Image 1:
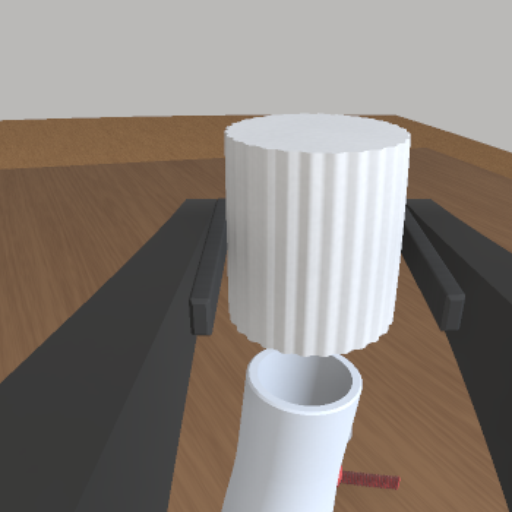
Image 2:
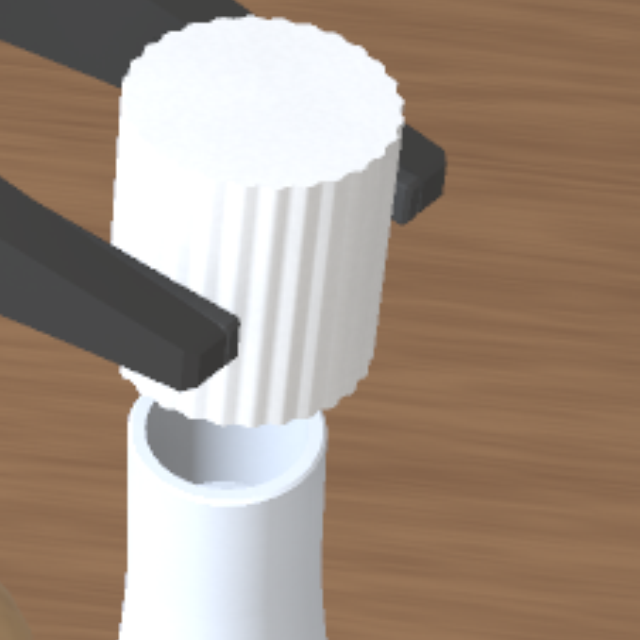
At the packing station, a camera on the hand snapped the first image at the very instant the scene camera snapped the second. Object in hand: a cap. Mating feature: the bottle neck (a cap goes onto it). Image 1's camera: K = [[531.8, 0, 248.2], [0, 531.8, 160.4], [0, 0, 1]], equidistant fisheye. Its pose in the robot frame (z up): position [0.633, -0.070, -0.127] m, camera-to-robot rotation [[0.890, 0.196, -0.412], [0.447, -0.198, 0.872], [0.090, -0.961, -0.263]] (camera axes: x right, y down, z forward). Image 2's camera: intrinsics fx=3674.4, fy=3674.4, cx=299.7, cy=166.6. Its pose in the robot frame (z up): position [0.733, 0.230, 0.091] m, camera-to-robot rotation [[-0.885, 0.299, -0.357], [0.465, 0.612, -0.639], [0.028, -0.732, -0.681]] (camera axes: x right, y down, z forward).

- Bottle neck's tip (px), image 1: [305, 374]
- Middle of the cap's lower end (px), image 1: [311, 308]
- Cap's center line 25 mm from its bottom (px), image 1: [316, 161]
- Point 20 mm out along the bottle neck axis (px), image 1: [322, 275]
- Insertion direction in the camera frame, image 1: [-0.09, 0.96, 0.26]
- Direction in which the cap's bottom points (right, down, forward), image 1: [0.01, 0.96, 0.26]
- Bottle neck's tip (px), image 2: [227, 428]
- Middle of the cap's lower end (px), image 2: [239, 336]
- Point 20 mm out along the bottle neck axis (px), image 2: [230, 289]
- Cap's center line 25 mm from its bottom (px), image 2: [259, 139]
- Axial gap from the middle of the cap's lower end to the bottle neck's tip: 13.3 mm
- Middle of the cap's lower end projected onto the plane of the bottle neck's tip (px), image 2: [237, 427]
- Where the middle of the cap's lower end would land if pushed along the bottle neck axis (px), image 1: [300, 372]
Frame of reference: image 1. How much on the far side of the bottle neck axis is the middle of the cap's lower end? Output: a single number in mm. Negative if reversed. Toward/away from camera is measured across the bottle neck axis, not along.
0.6
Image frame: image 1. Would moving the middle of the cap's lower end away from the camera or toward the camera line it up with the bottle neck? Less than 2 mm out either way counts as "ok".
ok
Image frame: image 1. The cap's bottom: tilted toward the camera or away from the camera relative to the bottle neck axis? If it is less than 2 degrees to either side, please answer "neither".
neither
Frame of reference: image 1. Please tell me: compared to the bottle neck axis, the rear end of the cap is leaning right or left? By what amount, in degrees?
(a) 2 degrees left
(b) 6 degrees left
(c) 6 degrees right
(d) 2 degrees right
b
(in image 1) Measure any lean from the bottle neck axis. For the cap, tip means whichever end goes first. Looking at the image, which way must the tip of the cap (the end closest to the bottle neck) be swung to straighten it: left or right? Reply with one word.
left
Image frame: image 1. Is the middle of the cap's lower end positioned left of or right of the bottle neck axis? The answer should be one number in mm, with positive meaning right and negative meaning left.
-0.9
